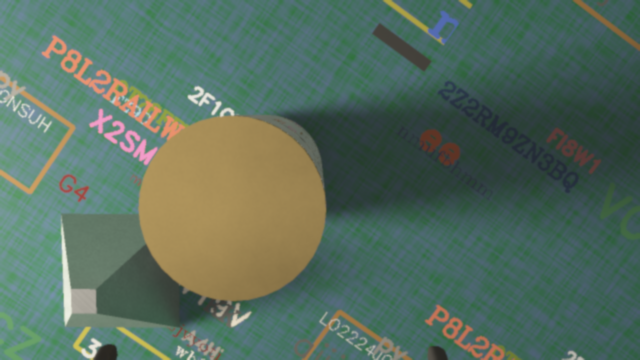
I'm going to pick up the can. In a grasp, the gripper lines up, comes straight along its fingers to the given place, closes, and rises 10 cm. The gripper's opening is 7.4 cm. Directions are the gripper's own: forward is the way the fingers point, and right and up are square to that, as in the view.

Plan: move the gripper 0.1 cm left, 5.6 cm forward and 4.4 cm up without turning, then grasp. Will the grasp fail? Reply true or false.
true
